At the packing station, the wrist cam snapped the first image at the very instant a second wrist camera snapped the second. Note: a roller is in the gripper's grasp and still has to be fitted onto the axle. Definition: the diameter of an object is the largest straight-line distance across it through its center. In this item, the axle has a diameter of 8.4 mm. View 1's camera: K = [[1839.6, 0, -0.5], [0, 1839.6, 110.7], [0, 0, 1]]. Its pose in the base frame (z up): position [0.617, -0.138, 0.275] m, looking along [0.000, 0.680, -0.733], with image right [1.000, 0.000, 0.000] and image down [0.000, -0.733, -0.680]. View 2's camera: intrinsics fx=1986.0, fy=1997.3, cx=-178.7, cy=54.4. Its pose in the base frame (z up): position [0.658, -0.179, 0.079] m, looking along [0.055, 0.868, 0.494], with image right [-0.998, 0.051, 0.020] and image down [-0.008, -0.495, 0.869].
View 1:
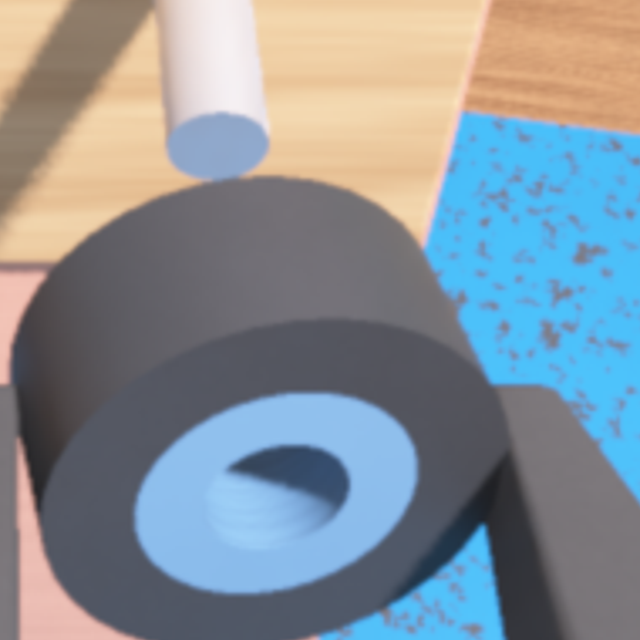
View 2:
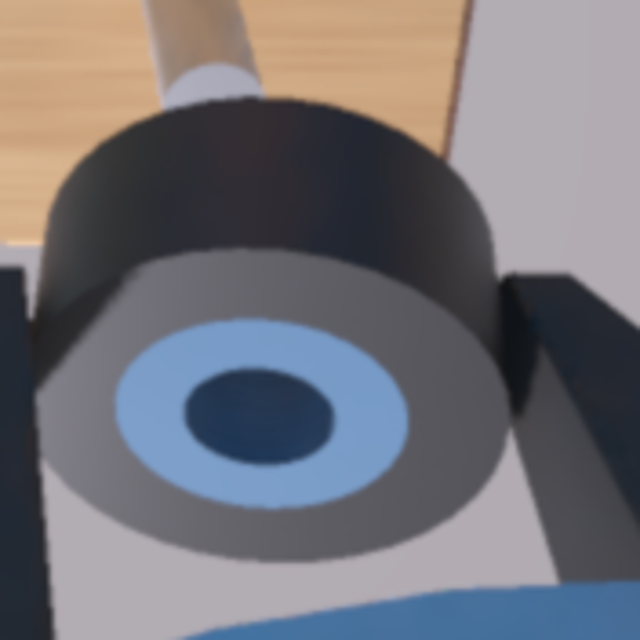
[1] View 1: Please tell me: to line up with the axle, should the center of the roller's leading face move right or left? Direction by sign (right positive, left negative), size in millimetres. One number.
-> 1
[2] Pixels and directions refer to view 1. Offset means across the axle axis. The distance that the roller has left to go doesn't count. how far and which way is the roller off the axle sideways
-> 1 mm left
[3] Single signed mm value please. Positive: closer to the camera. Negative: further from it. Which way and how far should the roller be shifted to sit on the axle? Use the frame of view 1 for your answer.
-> -1
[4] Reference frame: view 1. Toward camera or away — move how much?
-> 1 mm away from the camera.
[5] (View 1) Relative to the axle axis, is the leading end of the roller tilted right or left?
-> left
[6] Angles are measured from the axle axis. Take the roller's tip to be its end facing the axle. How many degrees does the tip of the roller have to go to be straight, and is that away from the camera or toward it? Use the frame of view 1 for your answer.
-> 10°, toward the camera
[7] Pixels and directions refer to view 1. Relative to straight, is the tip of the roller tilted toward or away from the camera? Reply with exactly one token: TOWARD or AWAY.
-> AWAY
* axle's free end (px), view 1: [217, 146]
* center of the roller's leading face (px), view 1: [222, 341]
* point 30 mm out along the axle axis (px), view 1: [252, 466]
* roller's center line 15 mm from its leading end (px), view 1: [275, 494]
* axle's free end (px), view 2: [214, 108]
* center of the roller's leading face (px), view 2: [264, 254]
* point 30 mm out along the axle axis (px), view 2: [267, 336]
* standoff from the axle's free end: 20 mm
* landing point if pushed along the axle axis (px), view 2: [229, 114]
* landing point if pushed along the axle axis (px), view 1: [202, 142]
